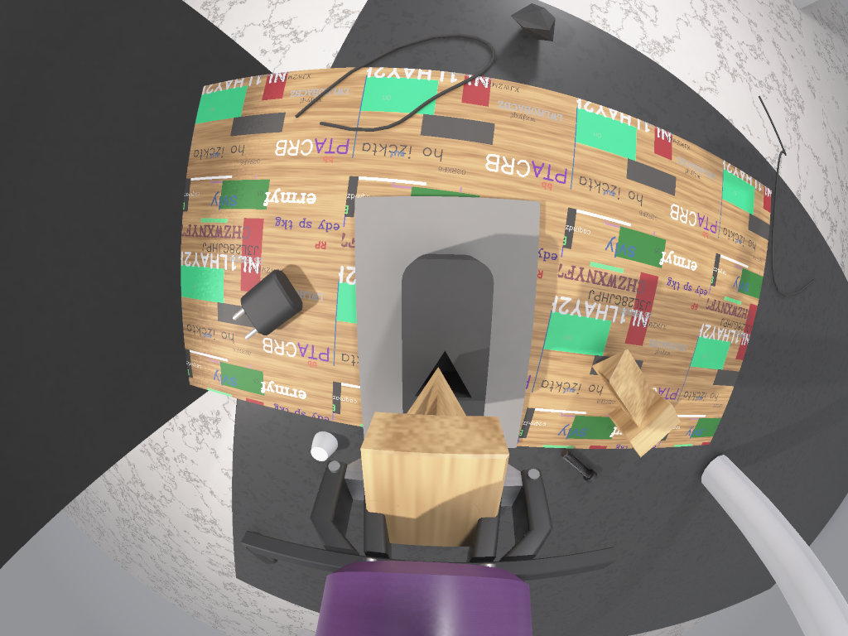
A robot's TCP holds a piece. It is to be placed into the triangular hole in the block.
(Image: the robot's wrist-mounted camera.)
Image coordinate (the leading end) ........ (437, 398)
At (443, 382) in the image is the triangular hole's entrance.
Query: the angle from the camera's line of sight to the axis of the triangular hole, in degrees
25.0
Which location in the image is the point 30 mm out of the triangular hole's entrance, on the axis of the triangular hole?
(444, 407)
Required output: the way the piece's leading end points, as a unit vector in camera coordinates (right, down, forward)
[0.05, -0.22, 0.98]
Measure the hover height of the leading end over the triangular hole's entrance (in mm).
12
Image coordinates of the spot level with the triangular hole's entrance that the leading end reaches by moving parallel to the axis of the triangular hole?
(437, 389)
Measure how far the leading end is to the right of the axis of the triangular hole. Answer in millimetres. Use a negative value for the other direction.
-4
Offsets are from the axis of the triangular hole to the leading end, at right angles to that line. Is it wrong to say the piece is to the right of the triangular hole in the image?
Yes
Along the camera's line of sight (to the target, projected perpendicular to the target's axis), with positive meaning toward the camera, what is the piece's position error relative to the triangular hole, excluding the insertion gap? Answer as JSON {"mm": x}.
{"mm": -5}
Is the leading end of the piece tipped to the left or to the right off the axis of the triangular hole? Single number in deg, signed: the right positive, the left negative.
-0.1
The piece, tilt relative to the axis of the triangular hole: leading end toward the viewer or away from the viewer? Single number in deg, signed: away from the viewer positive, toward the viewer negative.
1.5
